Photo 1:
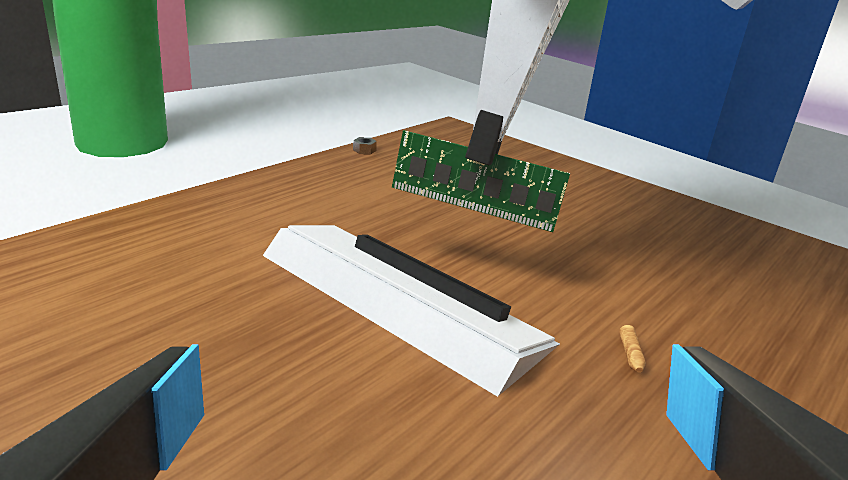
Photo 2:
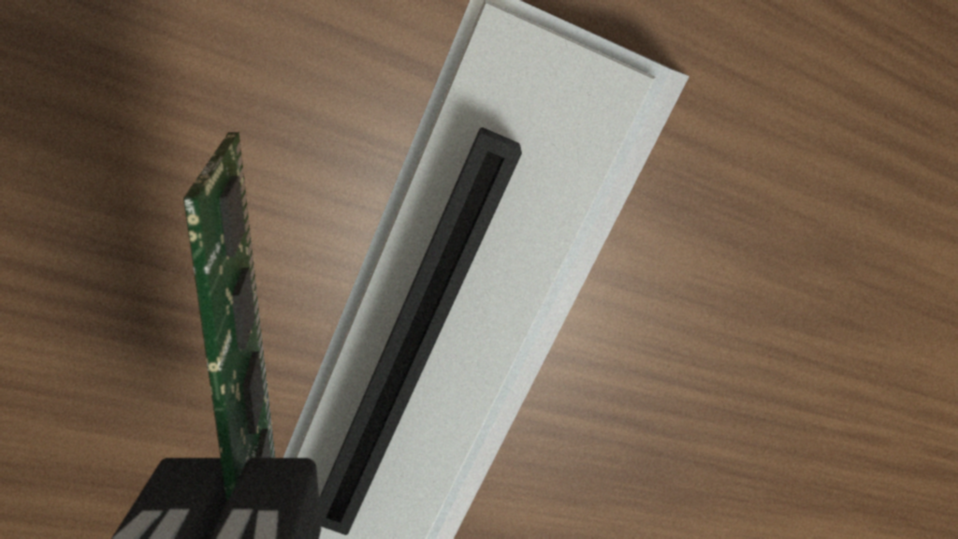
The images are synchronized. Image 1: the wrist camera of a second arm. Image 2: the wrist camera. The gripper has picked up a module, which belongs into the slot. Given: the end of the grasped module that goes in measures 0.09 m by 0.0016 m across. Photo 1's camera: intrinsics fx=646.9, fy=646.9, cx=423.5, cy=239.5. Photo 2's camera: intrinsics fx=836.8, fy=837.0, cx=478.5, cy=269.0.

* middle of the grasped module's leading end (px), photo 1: (470, 209)
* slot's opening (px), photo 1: (429, 268)
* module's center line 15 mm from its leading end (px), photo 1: (477, 182)
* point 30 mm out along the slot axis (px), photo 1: (446, 213)
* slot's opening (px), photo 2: (407, 352)
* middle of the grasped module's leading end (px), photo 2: (263, 391)
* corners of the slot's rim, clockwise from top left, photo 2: (486, 152), (504, 159), (341, 522), (325, 517)
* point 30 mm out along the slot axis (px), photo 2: (394, 427)
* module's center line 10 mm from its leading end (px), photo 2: (255, 424)
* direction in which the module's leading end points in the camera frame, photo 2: [-0.11, -0.39, 0.91]
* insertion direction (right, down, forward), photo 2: [0.00, -0.35, 0.94]
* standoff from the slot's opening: 32 mm
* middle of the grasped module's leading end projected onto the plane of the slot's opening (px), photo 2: (301, 316)
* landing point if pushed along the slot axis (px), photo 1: (452, 265)
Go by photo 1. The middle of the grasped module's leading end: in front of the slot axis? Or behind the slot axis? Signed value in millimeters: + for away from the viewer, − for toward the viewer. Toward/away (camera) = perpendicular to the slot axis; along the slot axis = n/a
20
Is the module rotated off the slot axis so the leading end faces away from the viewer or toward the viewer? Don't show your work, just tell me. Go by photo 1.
away
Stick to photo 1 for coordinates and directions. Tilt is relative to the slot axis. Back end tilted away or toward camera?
toward
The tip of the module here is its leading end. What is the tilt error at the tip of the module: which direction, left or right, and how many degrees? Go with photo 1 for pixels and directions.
Right, 4°
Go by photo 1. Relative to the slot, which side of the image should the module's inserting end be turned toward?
Left
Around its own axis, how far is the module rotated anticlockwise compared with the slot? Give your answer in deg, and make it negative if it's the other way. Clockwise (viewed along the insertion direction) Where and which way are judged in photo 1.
23
